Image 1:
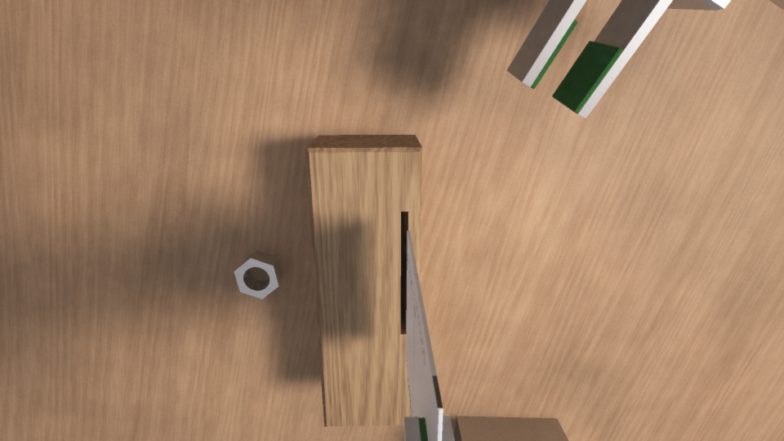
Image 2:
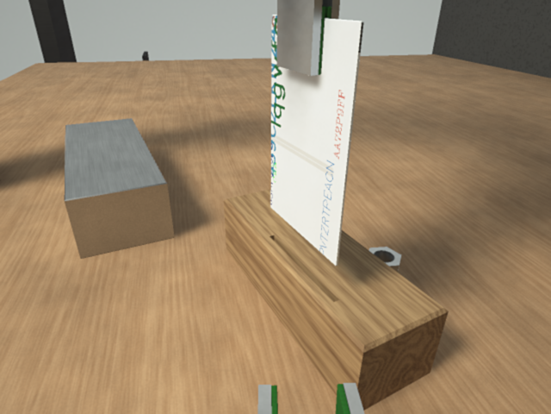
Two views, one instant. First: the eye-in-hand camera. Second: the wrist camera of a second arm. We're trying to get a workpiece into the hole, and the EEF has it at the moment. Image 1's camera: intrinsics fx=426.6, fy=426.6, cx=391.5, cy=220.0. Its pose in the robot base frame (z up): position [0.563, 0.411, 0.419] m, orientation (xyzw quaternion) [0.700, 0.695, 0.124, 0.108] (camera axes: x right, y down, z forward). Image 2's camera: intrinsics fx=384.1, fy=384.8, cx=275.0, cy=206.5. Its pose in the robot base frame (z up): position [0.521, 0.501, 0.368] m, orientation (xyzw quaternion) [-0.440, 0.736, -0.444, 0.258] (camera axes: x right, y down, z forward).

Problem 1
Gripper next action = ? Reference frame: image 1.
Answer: It's lined up and straight, so slide it straight in.
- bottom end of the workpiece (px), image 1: (407,297)
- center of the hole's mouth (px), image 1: (404,275)
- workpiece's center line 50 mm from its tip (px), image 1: (419,390)
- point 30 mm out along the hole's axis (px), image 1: (408,314)
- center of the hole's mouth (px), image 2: (300,264)
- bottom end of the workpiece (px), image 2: (300,233)
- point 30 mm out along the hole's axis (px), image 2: (303,207)
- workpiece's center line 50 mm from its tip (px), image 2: (305,122)
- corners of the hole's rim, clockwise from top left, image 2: (269,236), (274,234), (339,299), (333,302)
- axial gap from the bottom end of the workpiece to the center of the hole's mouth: 0.0168 m
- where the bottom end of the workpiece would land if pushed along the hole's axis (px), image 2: (298,263)
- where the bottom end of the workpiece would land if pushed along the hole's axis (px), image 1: (405,277)
